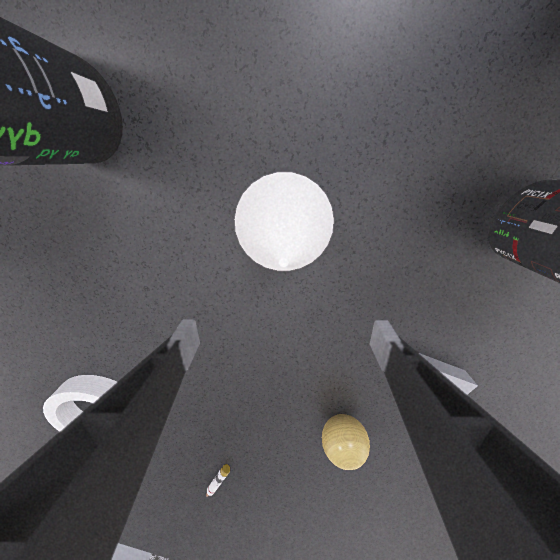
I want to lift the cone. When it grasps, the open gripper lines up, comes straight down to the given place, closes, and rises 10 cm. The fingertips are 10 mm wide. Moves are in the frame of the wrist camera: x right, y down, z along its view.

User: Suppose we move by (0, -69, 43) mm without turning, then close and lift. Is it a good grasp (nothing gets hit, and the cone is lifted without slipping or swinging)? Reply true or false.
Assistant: false

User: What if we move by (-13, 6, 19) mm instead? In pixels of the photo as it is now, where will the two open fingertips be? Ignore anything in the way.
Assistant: (186, 335) and (330, 336)

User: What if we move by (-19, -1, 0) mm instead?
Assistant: (151, 328) and (324, 329)

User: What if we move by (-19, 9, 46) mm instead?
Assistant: (192, 330) and (309, 330)

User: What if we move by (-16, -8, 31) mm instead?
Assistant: (188, 303) and (319, 304)

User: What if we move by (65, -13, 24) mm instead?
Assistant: (341, 296) and (481, 296)

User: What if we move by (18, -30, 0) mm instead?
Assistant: (243, 258) and (417, 257)

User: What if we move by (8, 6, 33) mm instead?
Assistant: (233, 330) and (362, 330)

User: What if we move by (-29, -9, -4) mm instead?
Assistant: (122, 309) and (301, 310)
